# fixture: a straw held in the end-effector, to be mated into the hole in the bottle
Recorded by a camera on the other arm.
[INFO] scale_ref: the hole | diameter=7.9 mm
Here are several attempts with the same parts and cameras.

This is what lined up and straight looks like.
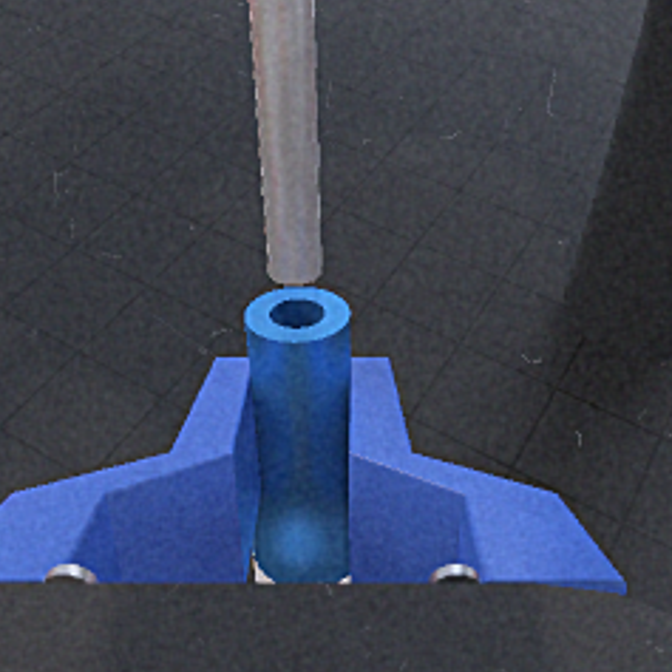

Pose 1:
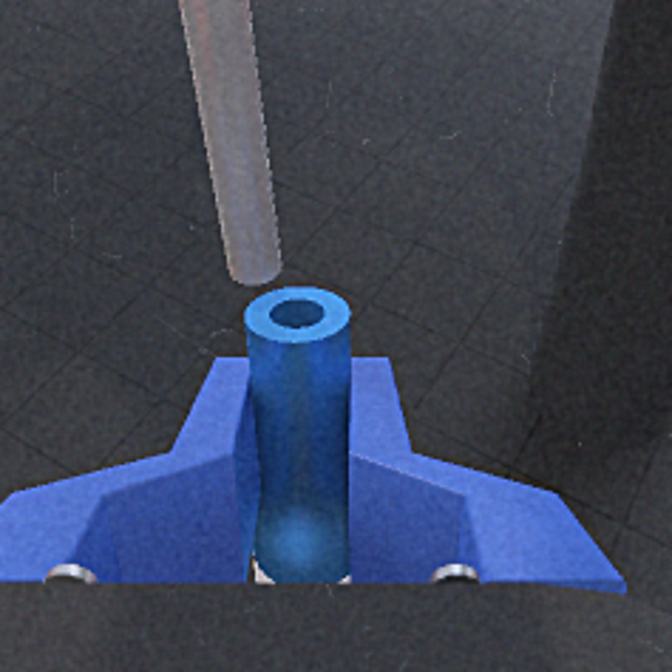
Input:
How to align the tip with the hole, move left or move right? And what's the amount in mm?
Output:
5 mm right
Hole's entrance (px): [297, 313]
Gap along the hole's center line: 7 mm

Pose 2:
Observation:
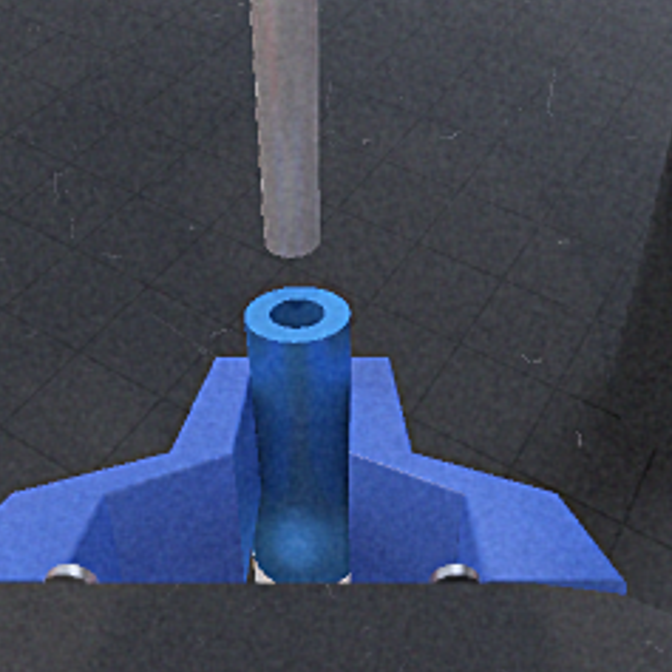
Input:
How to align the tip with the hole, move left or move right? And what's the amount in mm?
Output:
0 mm
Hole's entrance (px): [297, 313]
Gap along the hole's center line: 11 mm

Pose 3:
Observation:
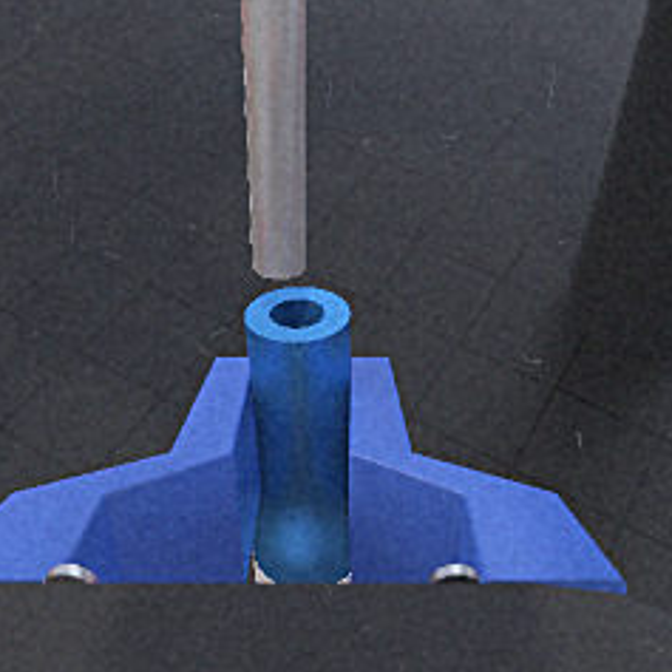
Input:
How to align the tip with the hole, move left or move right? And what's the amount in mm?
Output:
2 mm right
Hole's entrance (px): [297, 313]
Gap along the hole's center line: 8 mm

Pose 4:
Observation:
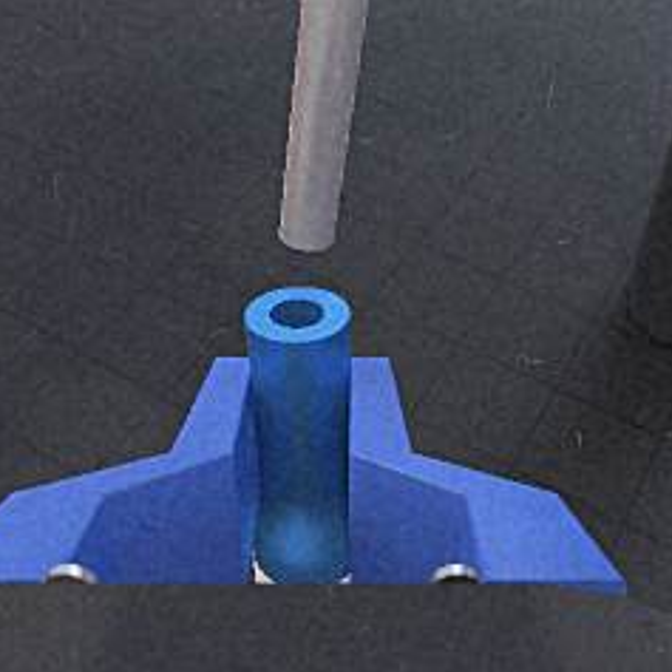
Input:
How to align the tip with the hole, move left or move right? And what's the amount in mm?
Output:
2 mm left
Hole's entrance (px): [297, 313]
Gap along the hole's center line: 11 mm

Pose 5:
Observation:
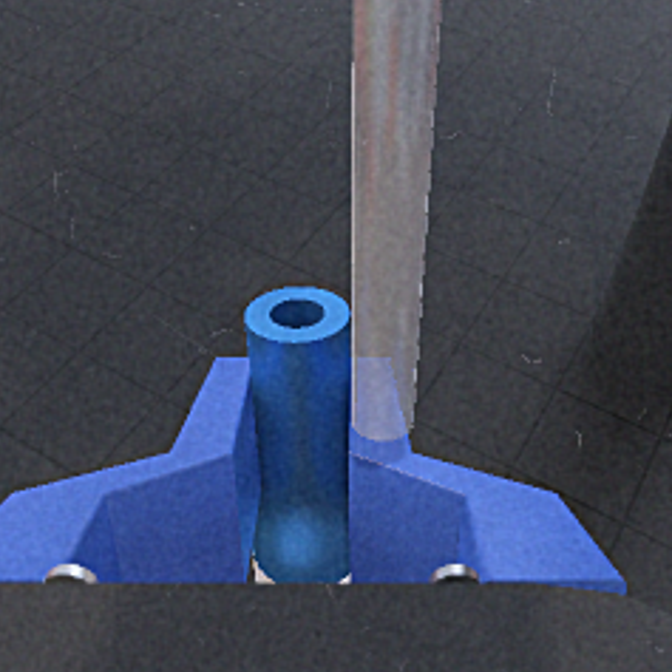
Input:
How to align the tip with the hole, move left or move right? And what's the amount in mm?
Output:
11 mm left
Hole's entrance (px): [297, 313]
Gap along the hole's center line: 1 mm

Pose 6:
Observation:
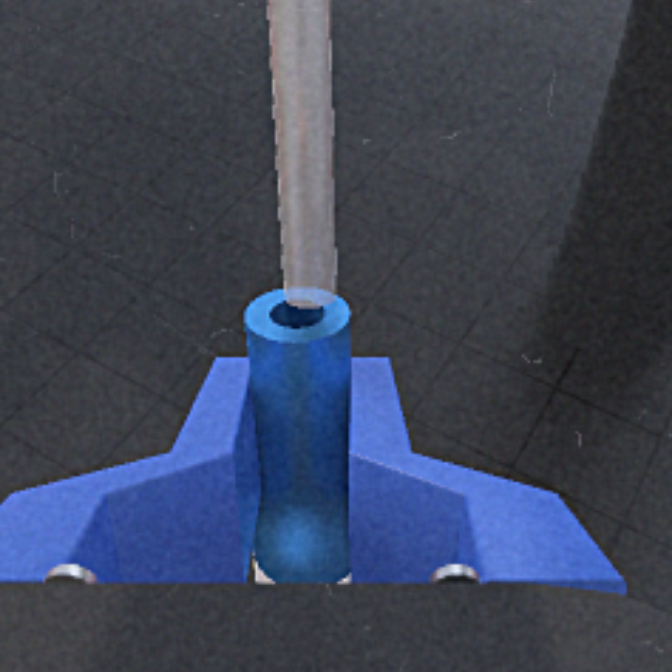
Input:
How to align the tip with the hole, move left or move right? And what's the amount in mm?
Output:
2 mm left
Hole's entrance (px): [297, 313]
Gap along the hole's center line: 2 mm

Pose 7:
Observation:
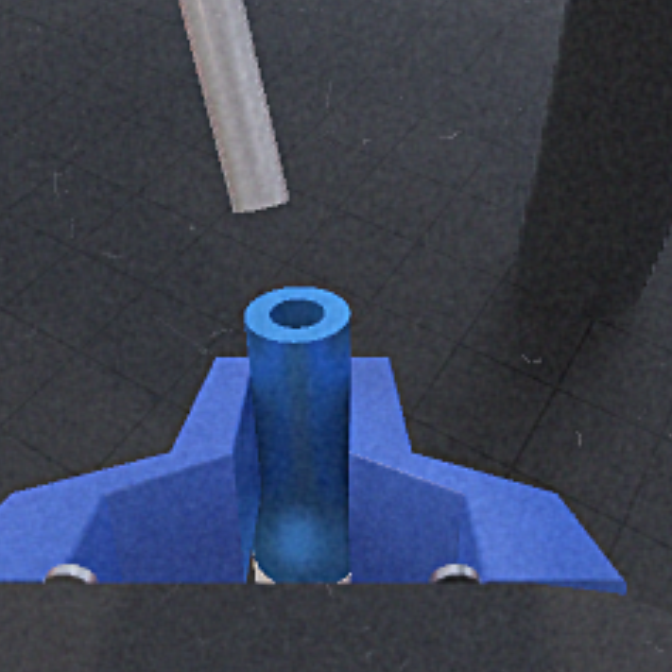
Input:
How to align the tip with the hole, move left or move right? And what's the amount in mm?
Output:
4 mm right
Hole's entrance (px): [297, 313]
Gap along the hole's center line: 17 mm
